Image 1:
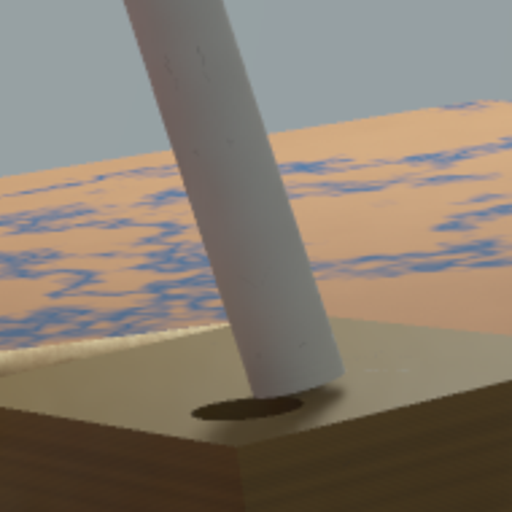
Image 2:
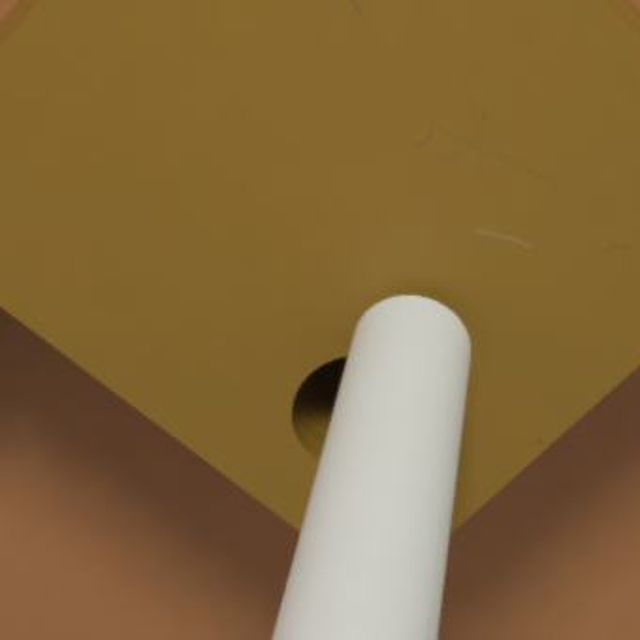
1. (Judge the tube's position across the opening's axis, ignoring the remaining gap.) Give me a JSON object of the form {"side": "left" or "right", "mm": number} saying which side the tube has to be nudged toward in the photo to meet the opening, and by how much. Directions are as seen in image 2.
{"side": "left", "mm": 6}
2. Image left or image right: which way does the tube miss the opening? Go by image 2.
Image right
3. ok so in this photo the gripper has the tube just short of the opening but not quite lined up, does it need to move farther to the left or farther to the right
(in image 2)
farther to the left
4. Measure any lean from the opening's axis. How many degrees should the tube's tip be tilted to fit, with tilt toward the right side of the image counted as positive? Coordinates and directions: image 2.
-10°
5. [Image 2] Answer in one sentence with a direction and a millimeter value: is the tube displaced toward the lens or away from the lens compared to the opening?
It is displaced 8 mm toward the lens.
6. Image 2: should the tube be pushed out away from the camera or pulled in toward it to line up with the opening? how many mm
pushed out away from the camera, 8 mm
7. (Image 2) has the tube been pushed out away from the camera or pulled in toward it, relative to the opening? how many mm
pulled in toward the camera, 8 mm
